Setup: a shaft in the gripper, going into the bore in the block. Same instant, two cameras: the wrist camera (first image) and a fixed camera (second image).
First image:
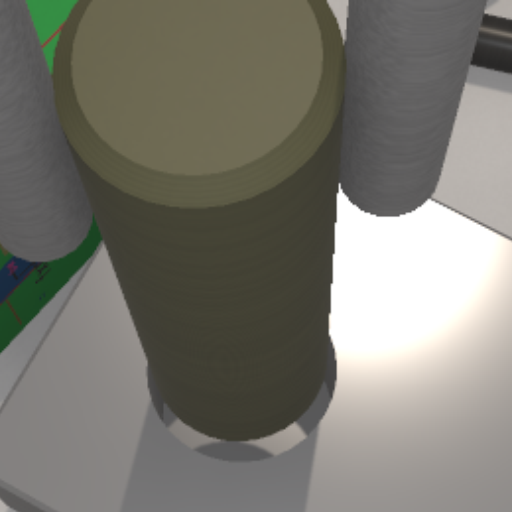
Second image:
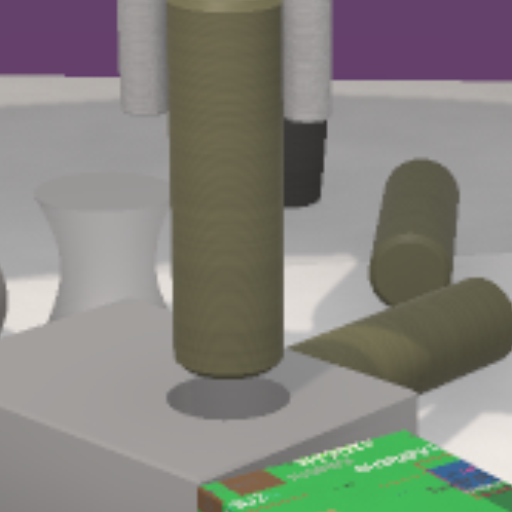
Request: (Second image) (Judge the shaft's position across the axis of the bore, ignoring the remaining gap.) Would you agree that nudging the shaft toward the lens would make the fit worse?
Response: No
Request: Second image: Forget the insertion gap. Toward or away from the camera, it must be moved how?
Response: Toward the camera
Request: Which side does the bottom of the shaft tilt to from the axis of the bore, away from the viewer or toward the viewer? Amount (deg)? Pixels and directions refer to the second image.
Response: 0°
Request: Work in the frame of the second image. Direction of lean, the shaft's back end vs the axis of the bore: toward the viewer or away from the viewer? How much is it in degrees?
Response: 0°
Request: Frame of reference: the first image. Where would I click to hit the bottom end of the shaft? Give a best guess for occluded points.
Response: (239, 360)
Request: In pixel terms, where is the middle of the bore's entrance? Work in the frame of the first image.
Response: (241, 369)
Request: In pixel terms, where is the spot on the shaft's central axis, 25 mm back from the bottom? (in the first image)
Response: (231, 301)
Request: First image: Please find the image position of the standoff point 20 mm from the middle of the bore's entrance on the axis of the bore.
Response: (236, 327)
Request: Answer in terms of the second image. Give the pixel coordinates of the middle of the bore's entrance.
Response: (228, 396)
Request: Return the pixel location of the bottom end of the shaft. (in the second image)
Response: (229, 362)
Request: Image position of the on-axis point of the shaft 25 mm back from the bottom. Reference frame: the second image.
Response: (227, 258)
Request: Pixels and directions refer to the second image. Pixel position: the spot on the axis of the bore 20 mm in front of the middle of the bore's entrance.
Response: (227, 314)
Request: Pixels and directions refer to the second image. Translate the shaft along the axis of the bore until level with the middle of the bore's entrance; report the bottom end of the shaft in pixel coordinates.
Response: (229, 395)
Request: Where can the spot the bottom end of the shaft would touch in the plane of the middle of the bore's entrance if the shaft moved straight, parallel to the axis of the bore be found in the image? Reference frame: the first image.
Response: (241, 375)
